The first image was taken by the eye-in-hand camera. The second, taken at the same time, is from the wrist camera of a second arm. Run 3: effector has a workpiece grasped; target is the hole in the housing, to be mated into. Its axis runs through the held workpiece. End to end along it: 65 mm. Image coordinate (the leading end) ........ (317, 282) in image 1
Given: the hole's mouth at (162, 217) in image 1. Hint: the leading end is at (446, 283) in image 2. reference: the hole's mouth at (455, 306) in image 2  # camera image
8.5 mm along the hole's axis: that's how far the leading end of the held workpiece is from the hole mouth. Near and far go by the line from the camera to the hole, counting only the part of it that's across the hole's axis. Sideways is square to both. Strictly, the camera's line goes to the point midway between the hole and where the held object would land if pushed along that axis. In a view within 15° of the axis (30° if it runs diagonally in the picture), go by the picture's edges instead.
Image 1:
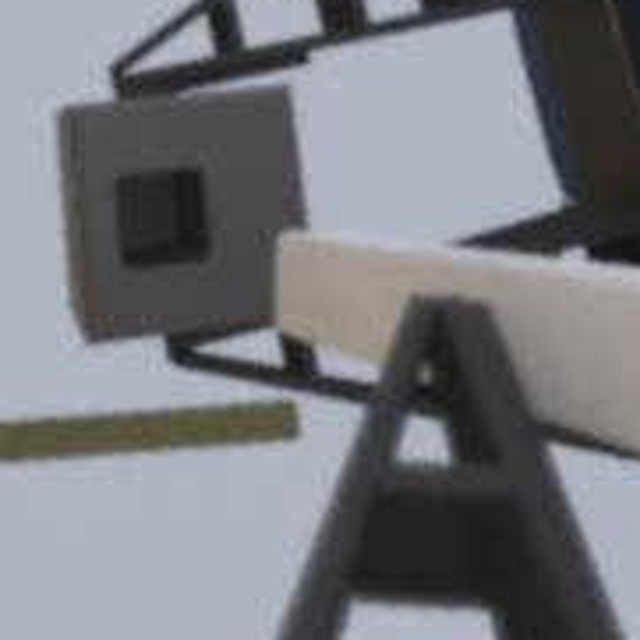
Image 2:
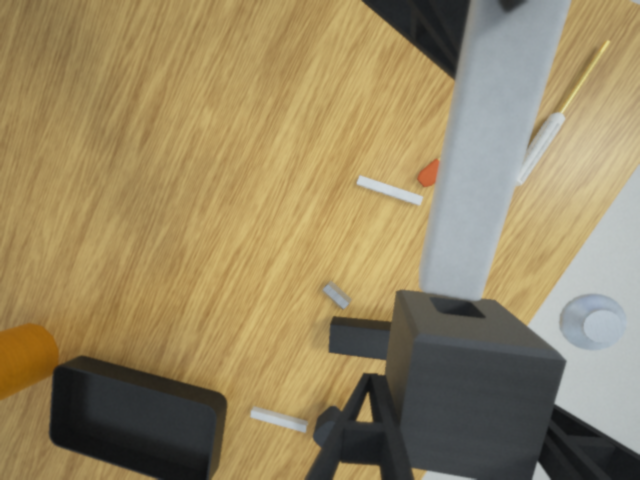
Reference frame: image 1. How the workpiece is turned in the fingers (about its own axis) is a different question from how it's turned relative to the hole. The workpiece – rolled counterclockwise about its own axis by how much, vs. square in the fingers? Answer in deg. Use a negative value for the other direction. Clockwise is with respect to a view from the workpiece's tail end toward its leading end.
0
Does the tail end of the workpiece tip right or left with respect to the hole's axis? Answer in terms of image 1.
right
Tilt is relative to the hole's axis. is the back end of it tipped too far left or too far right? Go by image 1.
right
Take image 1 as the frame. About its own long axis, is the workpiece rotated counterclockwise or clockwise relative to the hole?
clockwise
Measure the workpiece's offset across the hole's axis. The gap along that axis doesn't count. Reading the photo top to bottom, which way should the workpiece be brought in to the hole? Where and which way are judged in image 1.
Toward the top
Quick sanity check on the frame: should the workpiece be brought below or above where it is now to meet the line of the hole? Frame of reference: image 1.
Above
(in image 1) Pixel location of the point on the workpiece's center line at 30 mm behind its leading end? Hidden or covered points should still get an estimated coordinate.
(531, 329)
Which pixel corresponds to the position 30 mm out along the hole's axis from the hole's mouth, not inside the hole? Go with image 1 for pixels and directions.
(225, 242)
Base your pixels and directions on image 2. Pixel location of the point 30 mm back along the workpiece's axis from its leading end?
(498, 69)
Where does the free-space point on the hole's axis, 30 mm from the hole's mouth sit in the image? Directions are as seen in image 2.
(484, 156)
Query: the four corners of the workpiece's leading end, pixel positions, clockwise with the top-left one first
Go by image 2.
(418, 268), (471, 276), (481, 303), (418, 292)
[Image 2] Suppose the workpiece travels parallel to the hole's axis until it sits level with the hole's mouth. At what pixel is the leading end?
(438, 331)
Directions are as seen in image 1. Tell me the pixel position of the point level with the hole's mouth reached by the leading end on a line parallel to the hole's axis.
(292, 272)
